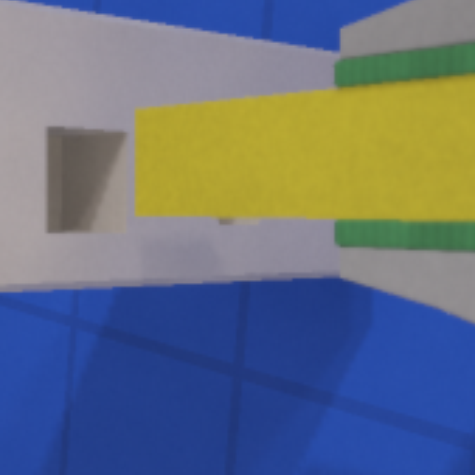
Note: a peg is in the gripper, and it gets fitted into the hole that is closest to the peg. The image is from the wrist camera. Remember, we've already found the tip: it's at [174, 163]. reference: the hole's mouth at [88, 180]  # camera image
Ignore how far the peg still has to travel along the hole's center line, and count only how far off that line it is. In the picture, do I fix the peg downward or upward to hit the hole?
Fix it downward in the picture.
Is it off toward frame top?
Yes
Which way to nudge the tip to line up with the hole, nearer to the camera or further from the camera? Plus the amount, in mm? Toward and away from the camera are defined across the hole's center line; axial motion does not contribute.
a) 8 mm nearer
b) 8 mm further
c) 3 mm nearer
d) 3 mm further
c
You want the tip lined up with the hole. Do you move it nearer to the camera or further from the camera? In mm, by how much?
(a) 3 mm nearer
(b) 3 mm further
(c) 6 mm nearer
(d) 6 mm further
a
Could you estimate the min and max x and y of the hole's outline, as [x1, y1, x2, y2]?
[45, 125, 128, 233]
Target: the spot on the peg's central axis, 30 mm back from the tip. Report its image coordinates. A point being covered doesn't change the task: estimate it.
[441, 152]
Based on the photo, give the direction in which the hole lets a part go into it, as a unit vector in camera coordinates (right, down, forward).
[-0.63, 0.00, 0.78]
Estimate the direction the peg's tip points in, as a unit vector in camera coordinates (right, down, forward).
[-0.63, 0.00, 0.78]
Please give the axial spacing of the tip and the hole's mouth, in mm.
11 mm
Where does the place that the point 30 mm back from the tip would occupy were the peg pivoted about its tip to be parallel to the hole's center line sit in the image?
[441, 152]
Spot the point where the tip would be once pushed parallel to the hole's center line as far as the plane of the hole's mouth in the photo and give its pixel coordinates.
[106, 166]
